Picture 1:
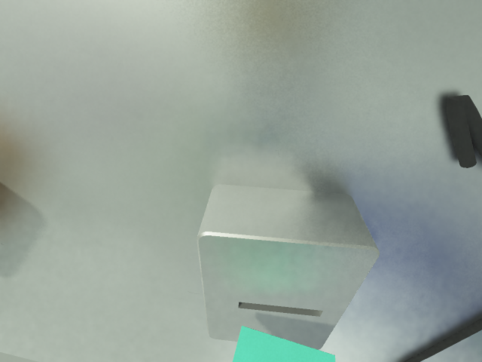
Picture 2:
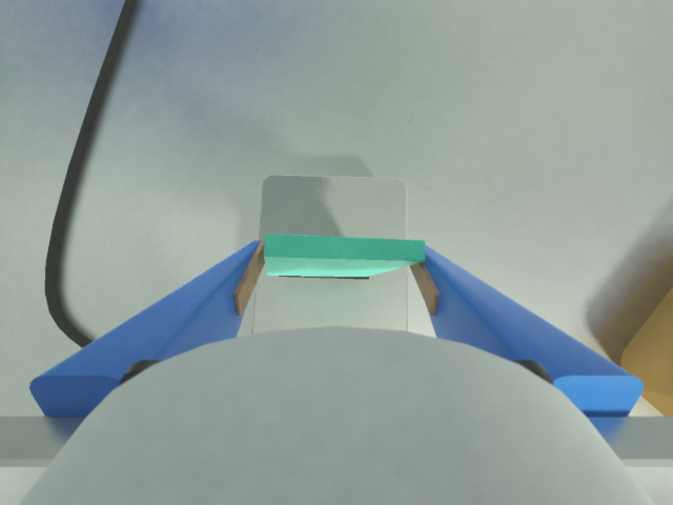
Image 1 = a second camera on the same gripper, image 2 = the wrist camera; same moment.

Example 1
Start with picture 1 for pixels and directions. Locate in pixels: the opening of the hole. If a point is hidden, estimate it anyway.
[279, 309]

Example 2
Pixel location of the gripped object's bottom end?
[285, 342]

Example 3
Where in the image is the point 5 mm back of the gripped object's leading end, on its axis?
[284, 354]

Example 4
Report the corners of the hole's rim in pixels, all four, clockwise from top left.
[238, 301], [323, 310], [320, 316], [238, 308]

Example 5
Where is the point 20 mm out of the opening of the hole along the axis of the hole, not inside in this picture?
[282, 356]

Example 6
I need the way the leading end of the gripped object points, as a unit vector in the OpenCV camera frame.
[0.28, -0.55, 0.79]

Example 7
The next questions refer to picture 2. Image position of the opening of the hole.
[323, 271]

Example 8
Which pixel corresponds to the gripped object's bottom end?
[318, 269]

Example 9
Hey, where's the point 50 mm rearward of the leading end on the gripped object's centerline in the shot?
[343, 251]

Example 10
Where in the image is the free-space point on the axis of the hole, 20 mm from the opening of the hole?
[322, 266]

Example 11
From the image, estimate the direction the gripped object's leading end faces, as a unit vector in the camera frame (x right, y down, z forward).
[-0.19, 0.15, 0.97]

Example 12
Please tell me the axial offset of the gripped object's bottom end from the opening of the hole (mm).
14.7 mm

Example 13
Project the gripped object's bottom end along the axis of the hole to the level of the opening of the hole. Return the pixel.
[320, 272]

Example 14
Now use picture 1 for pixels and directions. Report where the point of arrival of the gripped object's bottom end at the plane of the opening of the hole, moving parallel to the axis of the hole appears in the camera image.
[283, 309]

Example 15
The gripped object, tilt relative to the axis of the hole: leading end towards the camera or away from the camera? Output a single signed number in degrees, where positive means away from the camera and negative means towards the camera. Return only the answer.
2

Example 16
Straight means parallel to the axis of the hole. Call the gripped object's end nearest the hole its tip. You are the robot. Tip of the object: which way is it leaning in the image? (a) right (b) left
a

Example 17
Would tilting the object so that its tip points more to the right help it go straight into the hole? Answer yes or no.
no

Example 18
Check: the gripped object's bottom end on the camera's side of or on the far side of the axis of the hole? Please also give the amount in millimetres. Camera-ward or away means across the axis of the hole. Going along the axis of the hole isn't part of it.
Camera's side, 0.4 mm
